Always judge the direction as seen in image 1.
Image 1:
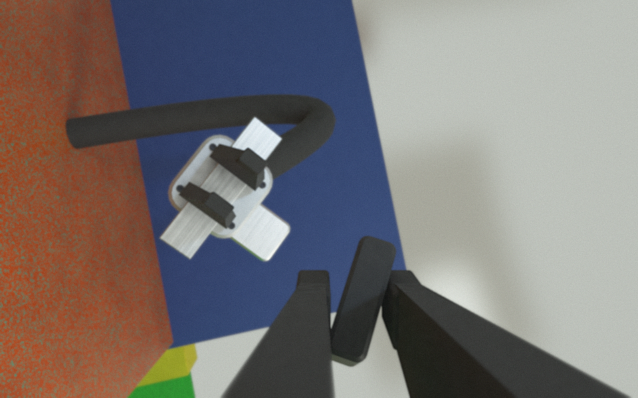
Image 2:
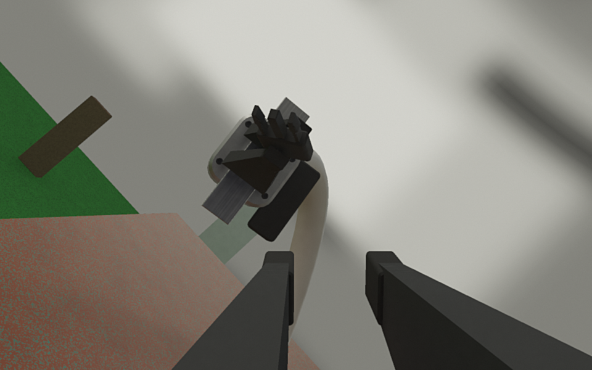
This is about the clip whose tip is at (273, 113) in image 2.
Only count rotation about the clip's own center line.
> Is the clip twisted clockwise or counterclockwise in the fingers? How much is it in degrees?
18.8° clockwise
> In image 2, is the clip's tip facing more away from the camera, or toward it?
toward
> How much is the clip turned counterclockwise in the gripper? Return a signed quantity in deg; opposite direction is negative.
-18.8
